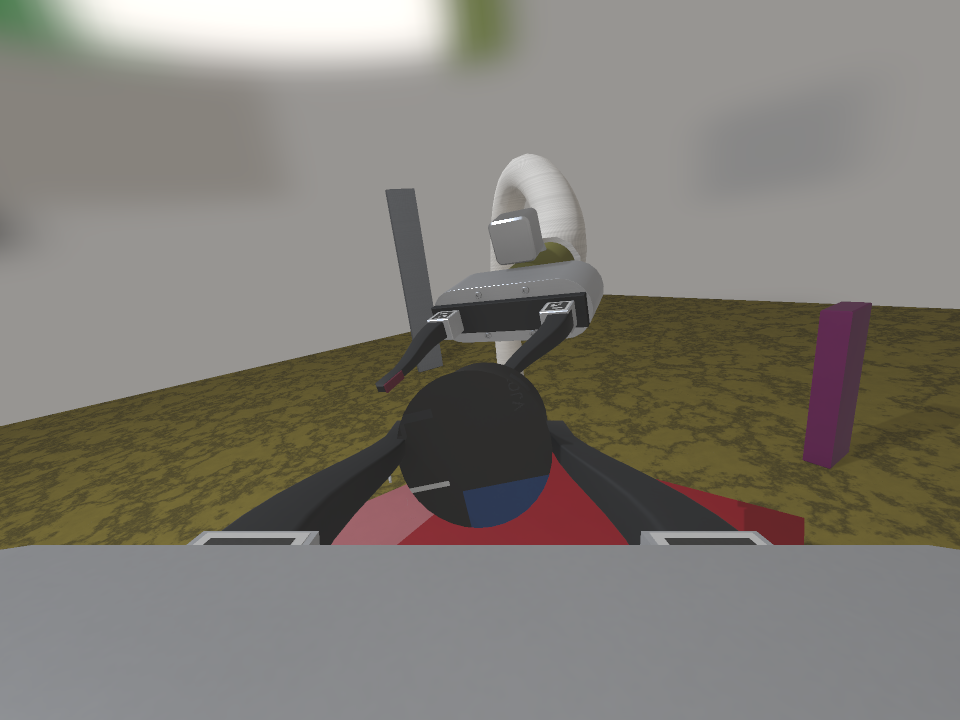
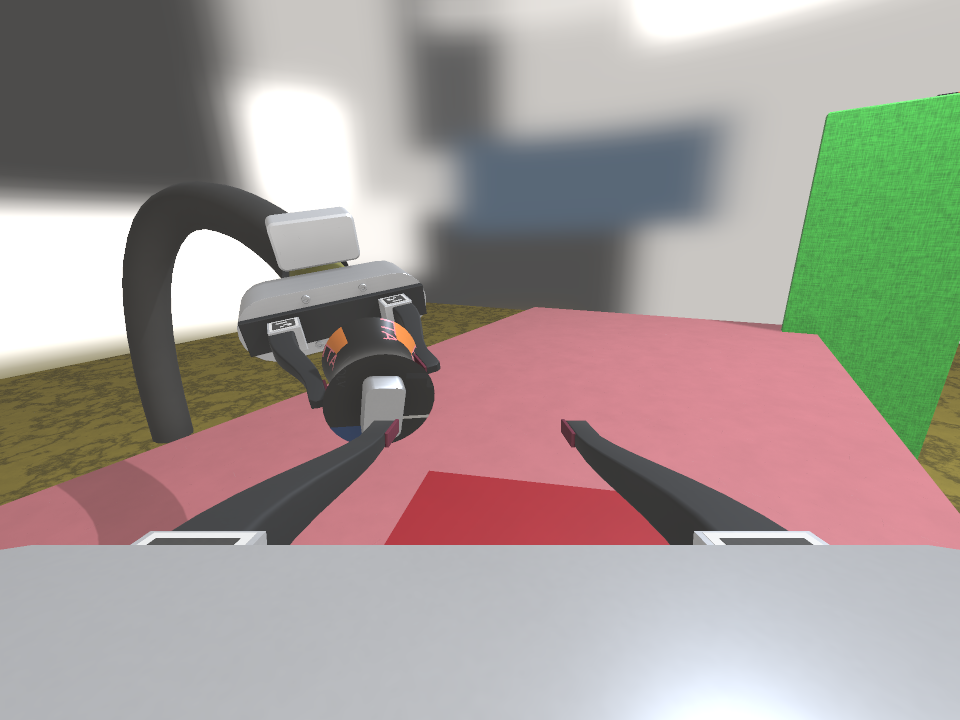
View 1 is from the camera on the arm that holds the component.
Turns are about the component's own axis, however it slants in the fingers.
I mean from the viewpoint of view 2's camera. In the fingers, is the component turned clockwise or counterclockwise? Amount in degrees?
Clockwise, 14 degrees
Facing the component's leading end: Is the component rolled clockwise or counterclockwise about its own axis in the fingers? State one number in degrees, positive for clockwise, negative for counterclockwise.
14
